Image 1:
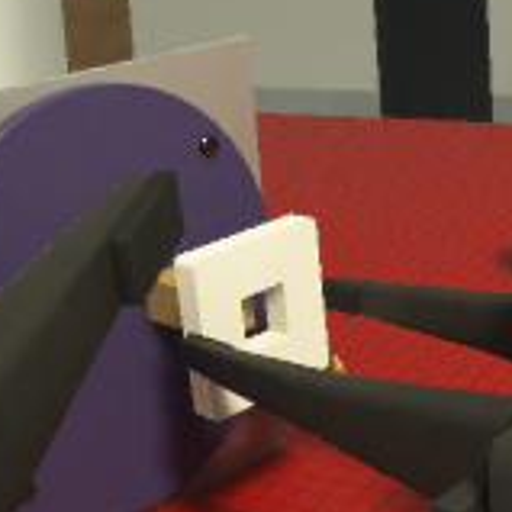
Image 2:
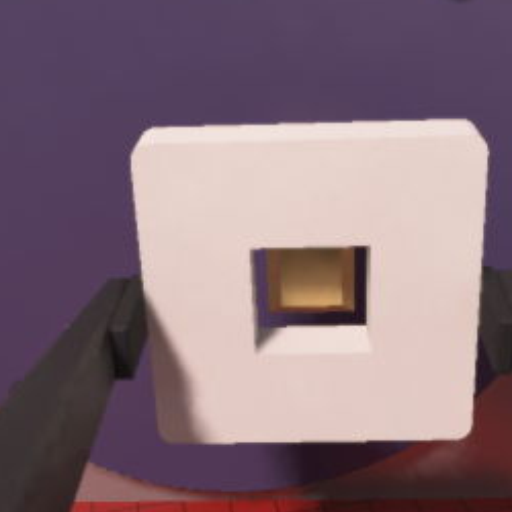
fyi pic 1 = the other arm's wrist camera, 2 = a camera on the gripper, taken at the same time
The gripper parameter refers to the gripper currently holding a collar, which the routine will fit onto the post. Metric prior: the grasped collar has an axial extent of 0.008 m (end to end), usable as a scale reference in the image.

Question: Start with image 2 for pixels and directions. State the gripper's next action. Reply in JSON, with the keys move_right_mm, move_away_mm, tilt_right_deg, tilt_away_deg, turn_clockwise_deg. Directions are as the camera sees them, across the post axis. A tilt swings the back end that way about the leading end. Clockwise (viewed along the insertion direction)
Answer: {"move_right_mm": 0.0, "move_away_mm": 1.0, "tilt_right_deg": 0, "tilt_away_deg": 0, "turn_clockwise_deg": 0}
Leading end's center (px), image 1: (245, 312)
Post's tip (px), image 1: (241, 314)
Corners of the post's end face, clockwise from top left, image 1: (227, 304), (251, 294), (254, 324), (231, 334)
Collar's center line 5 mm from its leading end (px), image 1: (257, 315)
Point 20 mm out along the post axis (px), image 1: (292, 329)
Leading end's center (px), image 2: (310, 277)
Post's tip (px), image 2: (310, 278)
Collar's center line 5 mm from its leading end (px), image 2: (311, 292)
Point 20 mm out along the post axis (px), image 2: (311, 344)
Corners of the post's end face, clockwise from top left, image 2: (279, 251), (341, 249), (341, 305), (281, 306)
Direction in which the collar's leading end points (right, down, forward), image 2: [0.02, -0.40, 0.91]
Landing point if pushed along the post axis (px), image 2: (310, 272)
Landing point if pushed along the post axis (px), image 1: (241, 311)
